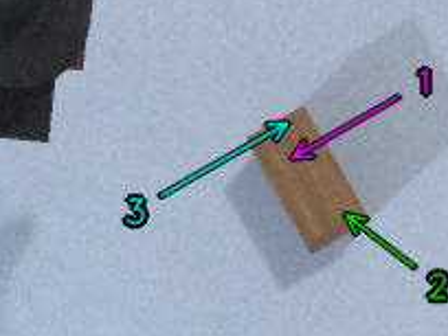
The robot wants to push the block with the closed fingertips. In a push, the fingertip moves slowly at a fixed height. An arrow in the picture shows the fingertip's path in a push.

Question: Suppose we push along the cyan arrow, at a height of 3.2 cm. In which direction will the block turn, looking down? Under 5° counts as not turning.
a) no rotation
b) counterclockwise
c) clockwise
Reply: c
